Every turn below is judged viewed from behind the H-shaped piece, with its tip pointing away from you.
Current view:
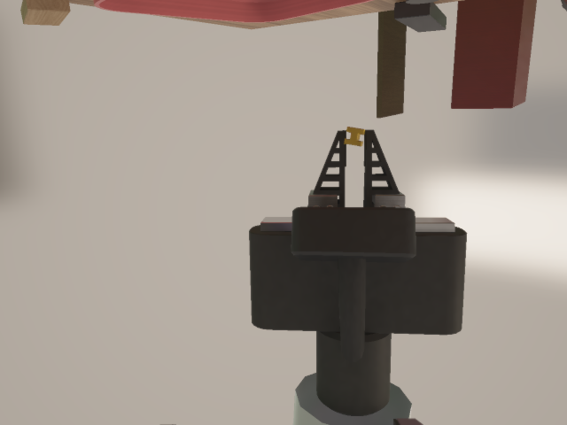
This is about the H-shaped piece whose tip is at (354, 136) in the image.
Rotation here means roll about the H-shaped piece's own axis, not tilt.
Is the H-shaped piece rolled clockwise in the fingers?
No
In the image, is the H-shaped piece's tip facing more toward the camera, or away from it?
Toward
